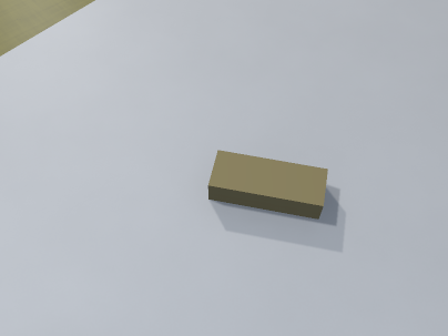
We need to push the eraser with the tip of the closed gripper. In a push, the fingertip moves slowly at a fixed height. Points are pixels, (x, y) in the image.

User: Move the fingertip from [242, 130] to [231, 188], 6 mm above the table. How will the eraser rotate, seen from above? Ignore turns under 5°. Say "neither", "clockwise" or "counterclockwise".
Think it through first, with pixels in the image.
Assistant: In the image, it goes mostly down.
The center of mass is at [267, 184].
The push's line passes left of the center of mass.
Pushing down, left of the center of mass, turns it counterclockwise.
Answer: counterclockwise
